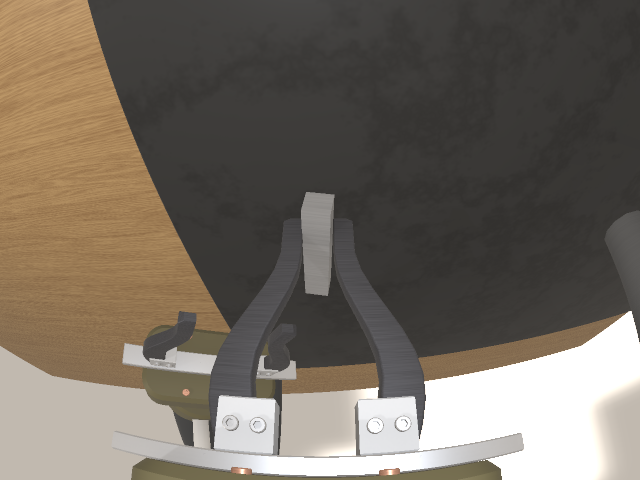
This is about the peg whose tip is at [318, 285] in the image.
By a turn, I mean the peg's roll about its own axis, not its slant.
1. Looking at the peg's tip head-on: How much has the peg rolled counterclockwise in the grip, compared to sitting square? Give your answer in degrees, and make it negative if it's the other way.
8
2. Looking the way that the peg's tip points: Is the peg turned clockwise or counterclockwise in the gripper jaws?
clockwise
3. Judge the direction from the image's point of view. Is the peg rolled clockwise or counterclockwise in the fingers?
clockwise
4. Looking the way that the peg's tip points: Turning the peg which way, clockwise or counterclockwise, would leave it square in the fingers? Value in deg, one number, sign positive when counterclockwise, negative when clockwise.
8
